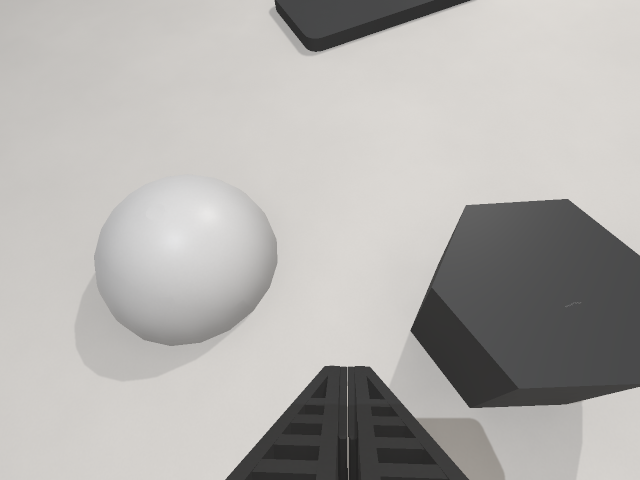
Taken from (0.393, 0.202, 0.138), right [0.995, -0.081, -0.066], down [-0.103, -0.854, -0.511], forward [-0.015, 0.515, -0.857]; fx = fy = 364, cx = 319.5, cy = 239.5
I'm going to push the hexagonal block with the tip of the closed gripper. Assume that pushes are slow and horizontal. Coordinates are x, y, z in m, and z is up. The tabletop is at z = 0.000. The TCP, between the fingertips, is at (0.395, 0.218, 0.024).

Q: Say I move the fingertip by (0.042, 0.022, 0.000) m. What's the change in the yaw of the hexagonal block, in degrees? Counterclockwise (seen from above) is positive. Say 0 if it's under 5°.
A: -10
